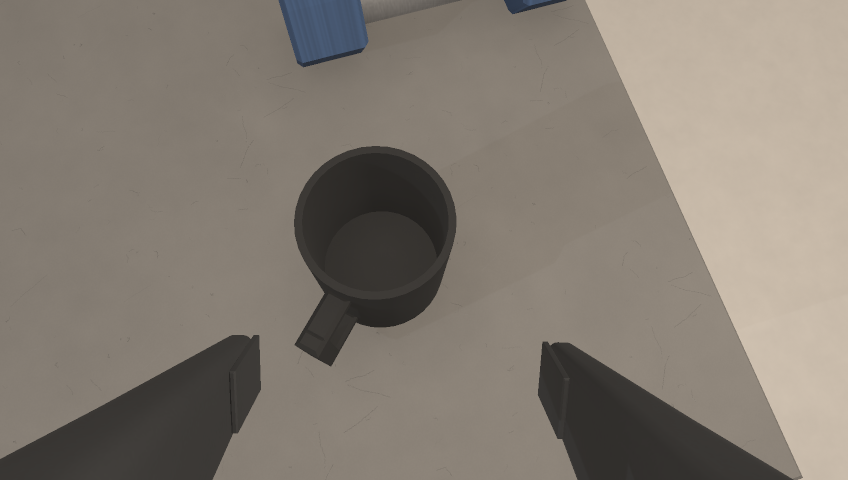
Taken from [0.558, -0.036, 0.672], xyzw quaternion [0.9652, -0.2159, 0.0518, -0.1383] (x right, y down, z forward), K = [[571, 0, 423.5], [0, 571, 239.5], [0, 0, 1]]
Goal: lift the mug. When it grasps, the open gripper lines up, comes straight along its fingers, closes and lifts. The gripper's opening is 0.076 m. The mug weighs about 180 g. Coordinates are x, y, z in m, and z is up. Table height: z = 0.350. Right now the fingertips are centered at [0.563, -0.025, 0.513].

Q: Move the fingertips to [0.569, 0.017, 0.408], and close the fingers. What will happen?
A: It's held firmly, and lifts cleanly.
